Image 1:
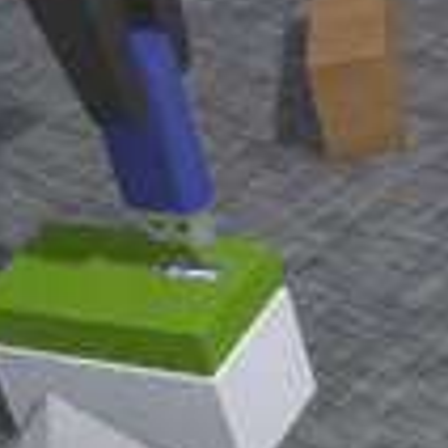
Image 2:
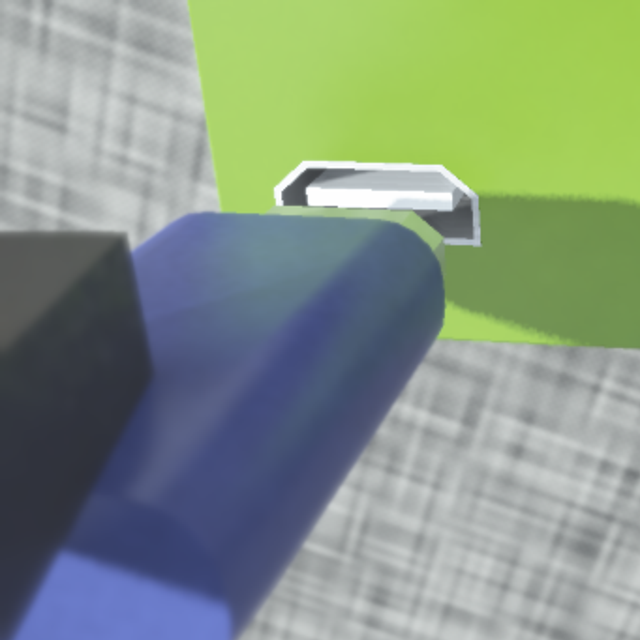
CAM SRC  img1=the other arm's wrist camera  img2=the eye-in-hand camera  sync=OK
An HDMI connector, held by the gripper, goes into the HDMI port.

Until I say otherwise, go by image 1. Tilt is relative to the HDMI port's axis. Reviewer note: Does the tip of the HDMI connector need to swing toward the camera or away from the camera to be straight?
The tip needs to swing 2° toward the camera.
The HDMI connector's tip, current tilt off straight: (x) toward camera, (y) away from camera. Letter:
y
